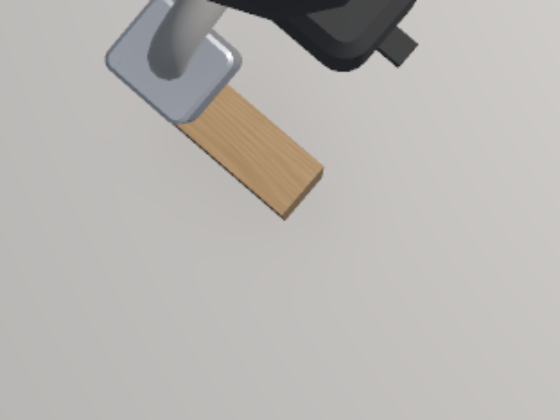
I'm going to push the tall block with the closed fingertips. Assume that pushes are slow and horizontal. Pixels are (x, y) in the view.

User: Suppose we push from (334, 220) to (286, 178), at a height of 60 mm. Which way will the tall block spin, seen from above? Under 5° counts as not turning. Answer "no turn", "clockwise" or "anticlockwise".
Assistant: no turn
